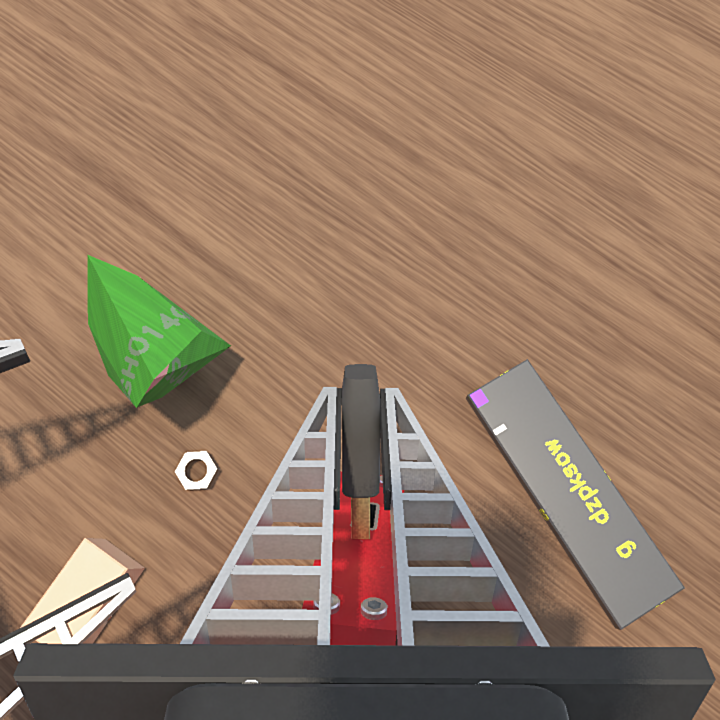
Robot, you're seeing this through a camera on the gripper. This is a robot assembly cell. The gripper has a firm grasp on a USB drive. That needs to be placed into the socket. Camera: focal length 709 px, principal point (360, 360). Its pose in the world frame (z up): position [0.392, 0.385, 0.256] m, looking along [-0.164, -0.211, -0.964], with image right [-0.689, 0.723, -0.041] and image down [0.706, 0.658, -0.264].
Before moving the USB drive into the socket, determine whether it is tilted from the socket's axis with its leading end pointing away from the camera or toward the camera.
toward
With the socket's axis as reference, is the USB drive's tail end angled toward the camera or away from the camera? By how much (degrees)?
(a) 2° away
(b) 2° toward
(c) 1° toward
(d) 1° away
a
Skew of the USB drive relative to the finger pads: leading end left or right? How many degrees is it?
right, 1°
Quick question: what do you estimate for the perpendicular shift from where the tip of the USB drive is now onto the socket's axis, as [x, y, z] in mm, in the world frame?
[-5.0, -3.1, -9.1]
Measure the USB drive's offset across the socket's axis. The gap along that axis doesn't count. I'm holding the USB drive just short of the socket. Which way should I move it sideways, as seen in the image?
Right.
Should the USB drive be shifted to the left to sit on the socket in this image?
No
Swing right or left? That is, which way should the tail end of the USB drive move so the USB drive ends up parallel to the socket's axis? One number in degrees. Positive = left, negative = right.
-3
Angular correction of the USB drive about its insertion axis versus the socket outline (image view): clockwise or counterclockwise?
clockwise
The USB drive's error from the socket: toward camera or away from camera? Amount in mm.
Toward camera, 10.8 mm.
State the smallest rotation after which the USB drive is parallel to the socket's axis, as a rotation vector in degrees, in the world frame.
[-3, 1, -3]
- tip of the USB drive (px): (360, 528)
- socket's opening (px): (365, 515)
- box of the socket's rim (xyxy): [353, 503, 376, 528]
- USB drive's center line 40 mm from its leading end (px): (360, 377)
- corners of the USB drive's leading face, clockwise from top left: (351, 516), (368, 516), (369, 539), (351, 540)
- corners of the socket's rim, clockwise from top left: (358, 503), (376, 504), (373, 528), (353, 526)
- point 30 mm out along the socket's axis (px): (372, 412)
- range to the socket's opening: 19.6 cm
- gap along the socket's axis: 2.5 mm
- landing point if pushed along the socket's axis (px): (359, 536)
